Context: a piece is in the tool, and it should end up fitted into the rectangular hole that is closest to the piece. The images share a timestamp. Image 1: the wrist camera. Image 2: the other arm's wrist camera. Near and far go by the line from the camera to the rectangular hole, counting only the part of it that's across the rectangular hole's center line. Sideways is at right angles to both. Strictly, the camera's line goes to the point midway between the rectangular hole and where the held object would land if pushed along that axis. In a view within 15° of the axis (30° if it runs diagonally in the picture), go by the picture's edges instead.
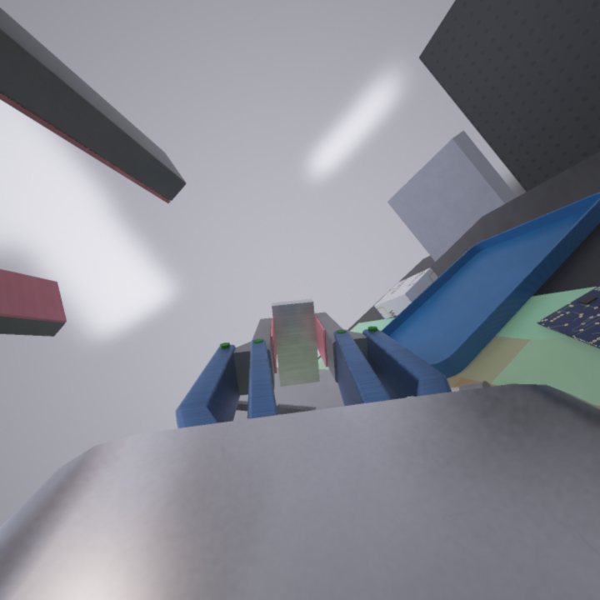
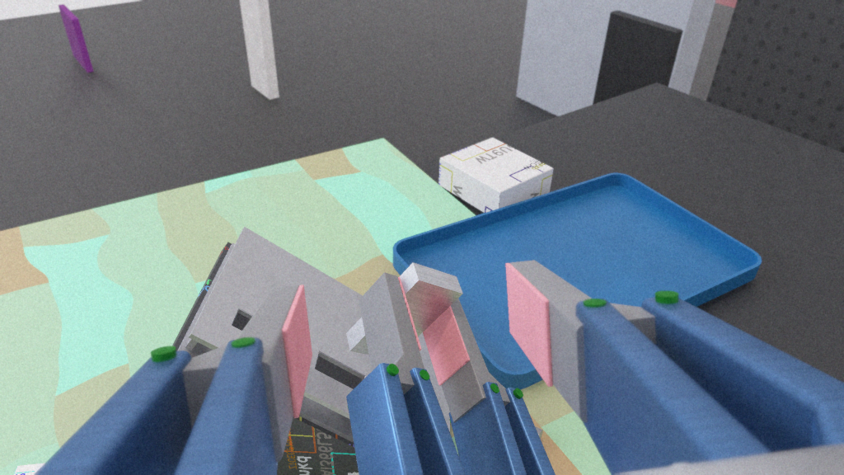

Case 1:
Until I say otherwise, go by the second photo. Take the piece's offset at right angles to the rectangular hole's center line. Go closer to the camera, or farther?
Closer.

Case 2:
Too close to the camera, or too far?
Too far.

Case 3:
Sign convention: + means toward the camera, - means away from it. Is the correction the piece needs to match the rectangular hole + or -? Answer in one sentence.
The correction is +.

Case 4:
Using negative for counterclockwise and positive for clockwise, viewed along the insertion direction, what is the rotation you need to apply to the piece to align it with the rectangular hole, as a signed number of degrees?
+20.9°
